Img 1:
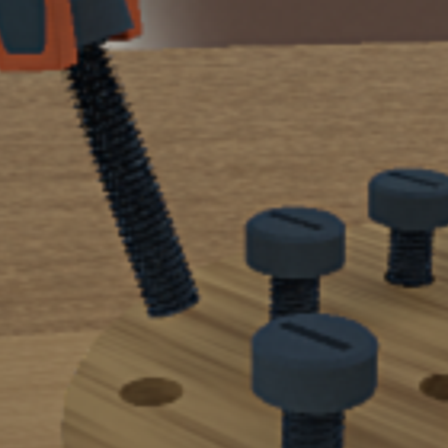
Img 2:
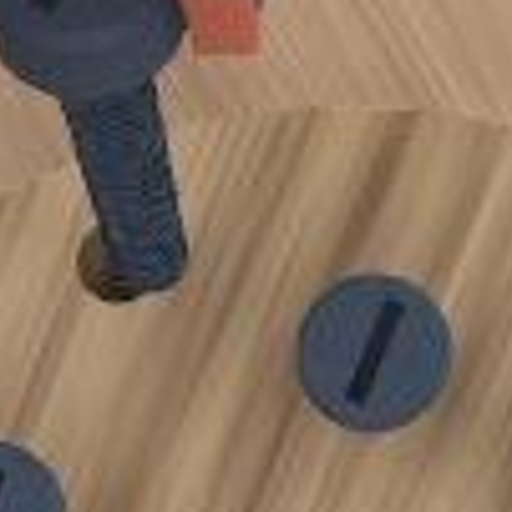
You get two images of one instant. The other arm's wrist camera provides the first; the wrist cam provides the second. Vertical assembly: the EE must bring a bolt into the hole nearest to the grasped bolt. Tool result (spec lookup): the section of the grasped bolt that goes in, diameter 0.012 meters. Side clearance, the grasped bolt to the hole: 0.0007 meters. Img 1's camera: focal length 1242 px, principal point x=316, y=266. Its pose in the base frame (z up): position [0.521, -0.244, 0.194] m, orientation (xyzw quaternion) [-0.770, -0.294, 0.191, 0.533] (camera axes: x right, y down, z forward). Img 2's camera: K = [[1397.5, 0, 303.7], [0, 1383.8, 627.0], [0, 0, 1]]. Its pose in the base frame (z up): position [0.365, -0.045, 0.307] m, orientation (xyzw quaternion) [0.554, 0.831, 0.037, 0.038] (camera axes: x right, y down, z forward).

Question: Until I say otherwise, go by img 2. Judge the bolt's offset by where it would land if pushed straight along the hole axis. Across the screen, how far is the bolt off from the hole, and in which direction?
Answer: 7.4 mm to the right
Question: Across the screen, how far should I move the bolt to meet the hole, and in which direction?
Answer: 7.4 mm to the left
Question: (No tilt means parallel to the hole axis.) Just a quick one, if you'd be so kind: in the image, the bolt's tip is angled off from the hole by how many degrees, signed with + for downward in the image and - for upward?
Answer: +20°
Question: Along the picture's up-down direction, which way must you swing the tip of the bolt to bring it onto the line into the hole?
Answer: Upward
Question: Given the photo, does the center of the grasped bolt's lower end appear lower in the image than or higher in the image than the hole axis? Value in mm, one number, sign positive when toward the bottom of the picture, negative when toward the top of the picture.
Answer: 2.4
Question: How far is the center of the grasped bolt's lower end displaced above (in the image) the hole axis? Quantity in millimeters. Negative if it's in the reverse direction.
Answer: -2.4
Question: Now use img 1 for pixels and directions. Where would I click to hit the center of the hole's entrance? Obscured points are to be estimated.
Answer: x=151, y=391
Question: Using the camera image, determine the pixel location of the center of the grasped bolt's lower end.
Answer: x=175, y=308
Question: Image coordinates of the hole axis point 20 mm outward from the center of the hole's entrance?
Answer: x=148, y=302
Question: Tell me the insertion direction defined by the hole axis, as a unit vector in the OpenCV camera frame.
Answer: [-0.02, 0.93, 0.36]
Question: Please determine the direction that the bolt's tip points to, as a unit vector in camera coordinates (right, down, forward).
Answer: [0.31, 0.92, 0.23]
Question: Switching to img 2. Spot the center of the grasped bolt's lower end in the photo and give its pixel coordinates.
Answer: x=149, y=261
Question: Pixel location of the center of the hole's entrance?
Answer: x=117, y=262
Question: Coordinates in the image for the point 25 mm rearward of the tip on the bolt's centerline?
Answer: x=126, y=168
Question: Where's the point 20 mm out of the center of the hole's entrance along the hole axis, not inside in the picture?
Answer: x=96, y=240
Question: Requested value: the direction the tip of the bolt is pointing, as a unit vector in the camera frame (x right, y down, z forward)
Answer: [0.02, 0.24, 0.97]
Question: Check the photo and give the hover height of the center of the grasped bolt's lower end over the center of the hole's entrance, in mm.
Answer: 16.3
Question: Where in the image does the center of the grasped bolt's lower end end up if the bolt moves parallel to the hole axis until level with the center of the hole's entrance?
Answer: x=162, y=277
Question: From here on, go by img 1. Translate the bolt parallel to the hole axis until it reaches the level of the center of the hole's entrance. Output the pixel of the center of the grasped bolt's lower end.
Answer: x=176, y=378
